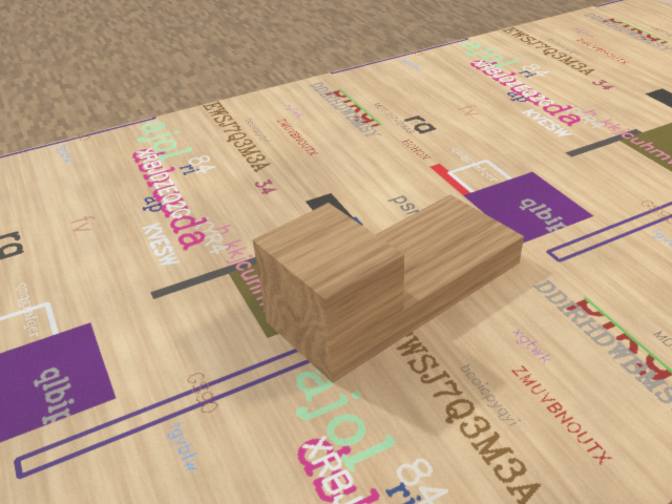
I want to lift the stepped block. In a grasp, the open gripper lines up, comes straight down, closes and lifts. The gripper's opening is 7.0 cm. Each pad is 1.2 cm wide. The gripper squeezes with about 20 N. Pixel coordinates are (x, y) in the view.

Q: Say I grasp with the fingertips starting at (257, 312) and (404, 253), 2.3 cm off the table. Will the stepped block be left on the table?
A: No
